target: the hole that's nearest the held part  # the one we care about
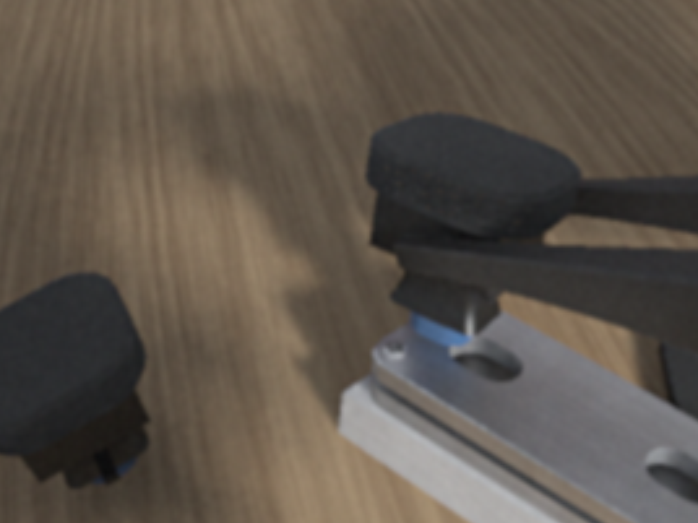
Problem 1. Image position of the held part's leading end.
(440, 329)
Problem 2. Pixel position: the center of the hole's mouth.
(486, 358)
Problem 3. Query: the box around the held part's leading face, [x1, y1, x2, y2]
[410, 313, 470, 346]
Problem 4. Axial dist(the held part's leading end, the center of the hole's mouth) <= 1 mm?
yes
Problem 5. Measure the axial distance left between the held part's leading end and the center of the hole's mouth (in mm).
0.4
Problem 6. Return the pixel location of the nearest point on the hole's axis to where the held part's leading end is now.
(486, 357)
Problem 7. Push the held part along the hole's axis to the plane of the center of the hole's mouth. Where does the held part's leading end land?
(440, 330)
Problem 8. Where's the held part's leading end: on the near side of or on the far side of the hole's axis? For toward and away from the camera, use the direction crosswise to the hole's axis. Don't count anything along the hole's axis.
far side
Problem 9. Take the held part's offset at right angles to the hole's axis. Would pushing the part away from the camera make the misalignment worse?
Yes
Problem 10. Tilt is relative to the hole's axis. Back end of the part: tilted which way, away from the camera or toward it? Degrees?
Away from the camera, 2°
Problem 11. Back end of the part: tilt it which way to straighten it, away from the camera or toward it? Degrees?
Toward the camera, 2°
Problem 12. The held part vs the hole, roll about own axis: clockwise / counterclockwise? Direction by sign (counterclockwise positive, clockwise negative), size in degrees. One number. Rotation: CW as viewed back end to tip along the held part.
+7
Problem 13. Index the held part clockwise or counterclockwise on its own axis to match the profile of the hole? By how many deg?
7 degrees clockwise
